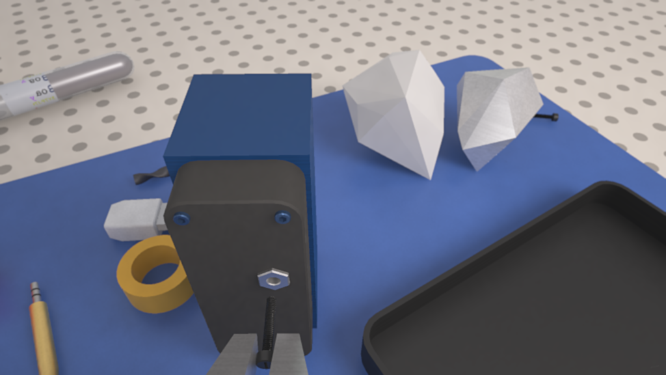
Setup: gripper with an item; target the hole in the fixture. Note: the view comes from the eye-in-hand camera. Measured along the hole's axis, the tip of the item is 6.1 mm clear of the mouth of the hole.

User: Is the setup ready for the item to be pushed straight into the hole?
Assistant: Yes. It's lined up and straight, so guide it straight in.
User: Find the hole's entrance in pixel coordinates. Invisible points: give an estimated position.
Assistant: (273, 281)
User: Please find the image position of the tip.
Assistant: (271, 298)
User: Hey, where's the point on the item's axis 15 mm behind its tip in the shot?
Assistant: (267, 346)
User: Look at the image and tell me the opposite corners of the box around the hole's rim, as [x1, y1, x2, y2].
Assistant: [267, 277, 280, 284]
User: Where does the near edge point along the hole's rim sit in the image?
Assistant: (273, 277)
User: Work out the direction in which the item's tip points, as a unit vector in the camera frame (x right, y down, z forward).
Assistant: [-0.02, -0.71, 0.70]
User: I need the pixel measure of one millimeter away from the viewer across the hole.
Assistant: 1.8
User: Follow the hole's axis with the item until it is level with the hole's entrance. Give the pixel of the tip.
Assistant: (273, 281)
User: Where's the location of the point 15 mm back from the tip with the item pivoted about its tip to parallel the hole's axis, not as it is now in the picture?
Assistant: (267, 346)
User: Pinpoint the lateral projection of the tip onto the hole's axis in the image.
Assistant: (272, 298)
